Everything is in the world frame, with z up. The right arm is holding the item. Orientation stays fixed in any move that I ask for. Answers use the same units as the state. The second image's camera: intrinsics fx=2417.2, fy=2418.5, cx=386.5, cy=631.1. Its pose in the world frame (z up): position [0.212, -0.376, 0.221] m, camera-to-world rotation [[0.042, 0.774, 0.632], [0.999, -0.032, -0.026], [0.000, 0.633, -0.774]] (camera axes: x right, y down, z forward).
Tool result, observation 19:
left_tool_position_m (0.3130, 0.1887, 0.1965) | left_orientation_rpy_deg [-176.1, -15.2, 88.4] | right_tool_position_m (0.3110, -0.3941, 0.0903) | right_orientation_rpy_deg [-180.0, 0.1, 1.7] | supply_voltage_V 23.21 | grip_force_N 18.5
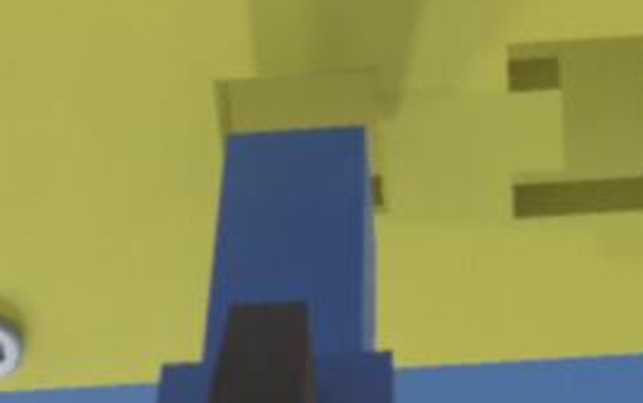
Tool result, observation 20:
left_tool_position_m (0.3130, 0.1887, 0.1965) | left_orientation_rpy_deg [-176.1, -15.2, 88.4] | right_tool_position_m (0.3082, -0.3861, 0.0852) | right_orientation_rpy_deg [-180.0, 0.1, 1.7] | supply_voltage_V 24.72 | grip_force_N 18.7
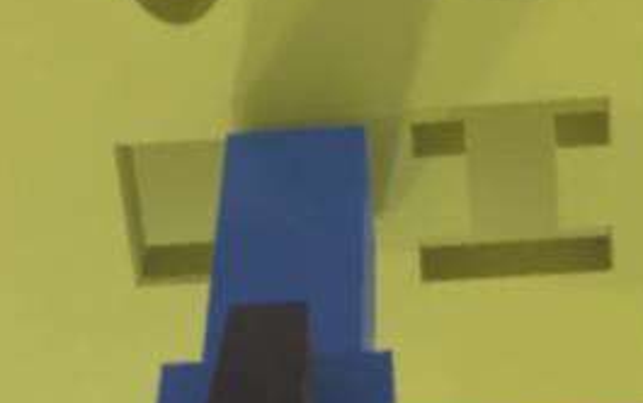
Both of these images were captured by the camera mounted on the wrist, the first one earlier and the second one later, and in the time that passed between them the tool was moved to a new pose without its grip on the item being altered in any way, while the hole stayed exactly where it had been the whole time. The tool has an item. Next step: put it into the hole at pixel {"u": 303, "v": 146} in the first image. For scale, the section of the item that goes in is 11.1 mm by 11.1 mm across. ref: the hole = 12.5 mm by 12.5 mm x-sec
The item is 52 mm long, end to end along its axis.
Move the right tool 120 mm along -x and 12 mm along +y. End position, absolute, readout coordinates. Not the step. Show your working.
Now at (0.3082, -0.3861, 0.0852)
Move by (-0.1200, 0.0120, 0.0000)
x: 0.3082 - 0.1200 = 0.1882
y: -0.3861 + 0.0120 = -0.3741
z: 0.0852 + 0.0000 = 0.0852
Answer: (0.1882, -0.3741, 0.0852)
